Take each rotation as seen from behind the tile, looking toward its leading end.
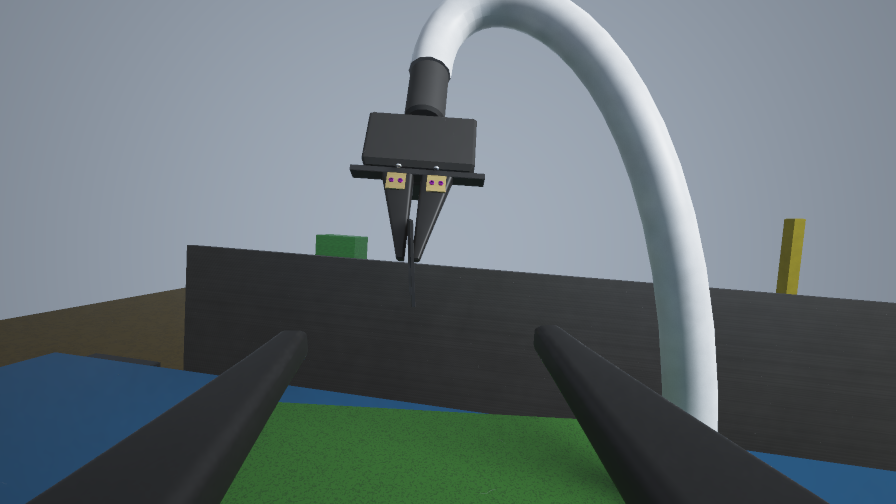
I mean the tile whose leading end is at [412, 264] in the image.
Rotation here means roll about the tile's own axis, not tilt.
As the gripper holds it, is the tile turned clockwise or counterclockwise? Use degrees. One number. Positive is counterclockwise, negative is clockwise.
-5

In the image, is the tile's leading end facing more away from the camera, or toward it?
toward

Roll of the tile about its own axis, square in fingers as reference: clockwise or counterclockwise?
clockwise
